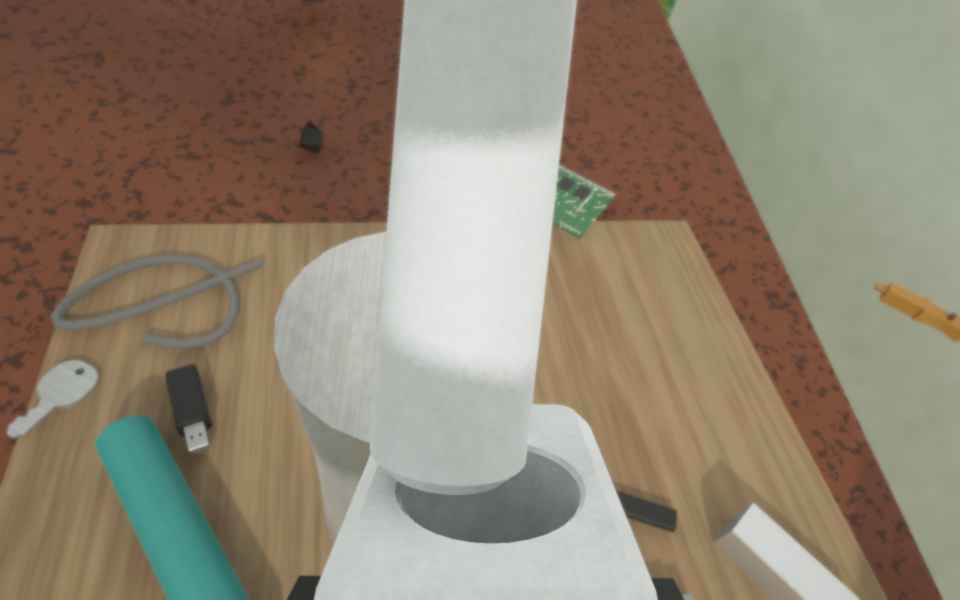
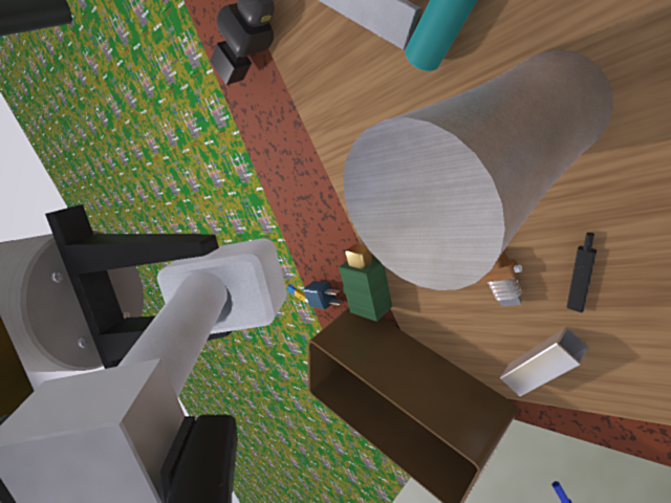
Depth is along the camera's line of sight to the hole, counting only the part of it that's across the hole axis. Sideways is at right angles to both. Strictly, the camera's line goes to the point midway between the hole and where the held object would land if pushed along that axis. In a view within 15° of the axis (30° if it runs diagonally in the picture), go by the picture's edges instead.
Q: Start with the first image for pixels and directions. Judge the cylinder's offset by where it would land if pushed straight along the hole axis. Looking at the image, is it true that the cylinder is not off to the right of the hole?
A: Yes
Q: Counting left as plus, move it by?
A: -5.1 mm
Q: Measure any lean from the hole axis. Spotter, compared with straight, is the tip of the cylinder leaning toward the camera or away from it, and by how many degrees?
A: Toward the camera, 5°
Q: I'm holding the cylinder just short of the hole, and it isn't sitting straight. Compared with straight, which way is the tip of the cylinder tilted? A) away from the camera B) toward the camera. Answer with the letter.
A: B
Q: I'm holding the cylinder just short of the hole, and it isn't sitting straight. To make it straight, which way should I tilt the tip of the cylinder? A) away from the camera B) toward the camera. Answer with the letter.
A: A
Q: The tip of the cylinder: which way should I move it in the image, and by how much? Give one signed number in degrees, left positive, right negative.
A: -6°
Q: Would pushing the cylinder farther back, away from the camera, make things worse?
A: Yes
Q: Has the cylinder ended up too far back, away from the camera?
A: Yes
